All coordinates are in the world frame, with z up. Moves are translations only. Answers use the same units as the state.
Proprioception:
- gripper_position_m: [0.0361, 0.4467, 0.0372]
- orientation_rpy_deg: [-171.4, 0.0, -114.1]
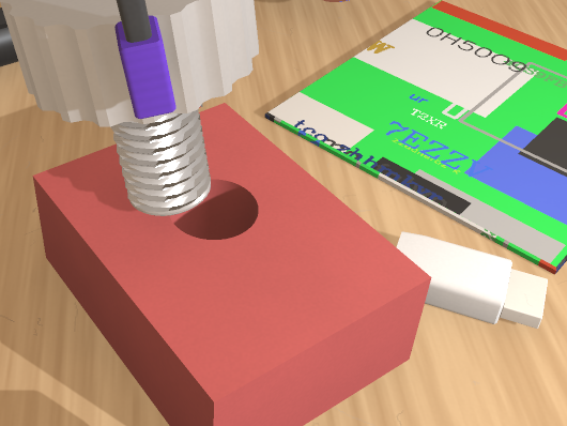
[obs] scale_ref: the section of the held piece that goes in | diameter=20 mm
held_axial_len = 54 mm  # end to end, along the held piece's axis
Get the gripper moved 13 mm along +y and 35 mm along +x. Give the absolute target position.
[0.0711, 0.4597, 0.0372]
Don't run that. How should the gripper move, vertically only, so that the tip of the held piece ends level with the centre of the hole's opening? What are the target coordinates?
[0.0361, 0.4467, 0.0333]
